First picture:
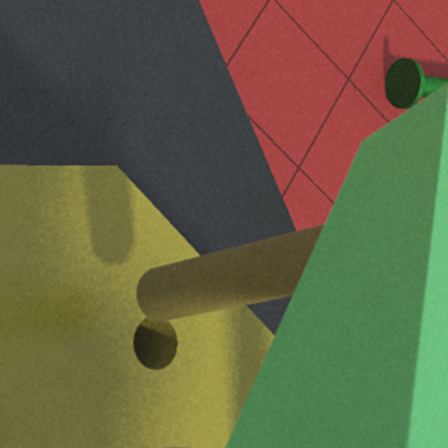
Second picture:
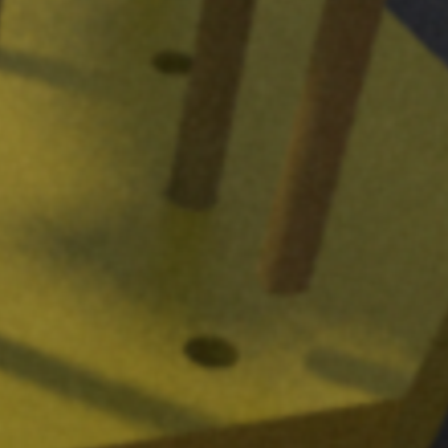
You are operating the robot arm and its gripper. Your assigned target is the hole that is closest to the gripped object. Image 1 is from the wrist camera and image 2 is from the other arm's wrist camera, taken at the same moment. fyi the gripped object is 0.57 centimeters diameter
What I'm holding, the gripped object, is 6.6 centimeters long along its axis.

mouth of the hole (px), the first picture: (155, 342)
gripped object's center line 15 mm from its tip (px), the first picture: (239, 276)
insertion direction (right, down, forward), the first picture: [-0.65, 0.24, 0.72]

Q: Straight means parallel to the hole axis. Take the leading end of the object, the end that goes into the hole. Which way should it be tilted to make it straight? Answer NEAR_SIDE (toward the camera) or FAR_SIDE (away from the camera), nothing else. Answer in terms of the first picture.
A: NEAR_SIDE
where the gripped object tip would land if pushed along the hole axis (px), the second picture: (268, 343)
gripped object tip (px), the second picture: (281, 283)
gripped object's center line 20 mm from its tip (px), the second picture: (324, 120)

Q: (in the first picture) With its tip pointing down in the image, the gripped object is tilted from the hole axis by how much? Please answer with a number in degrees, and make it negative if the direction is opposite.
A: 1

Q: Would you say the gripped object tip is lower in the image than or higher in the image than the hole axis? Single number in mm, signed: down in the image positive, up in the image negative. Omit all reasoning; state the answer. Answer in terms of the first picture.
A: -5.0
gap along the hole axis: 7.9 mm

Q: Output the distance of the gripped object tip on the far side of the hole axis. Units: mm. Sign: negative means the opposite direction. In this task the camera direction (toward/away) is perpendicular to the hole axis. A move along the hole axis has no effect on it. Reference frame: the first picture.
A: -4.5
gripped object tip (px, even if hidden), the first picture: (157, 294)
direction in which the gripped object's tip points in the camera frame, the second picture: [-0.09, 0.83, 0.55]
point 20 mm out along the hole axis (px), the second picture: (244, 195)
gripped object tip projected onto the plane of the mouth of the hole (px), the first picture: (116, 302)
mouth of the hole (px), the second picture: (211, 352)
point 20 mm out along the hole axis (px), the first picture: (268, 327)
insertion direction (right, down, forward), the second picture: [-0.05, 0.82, 0.57]
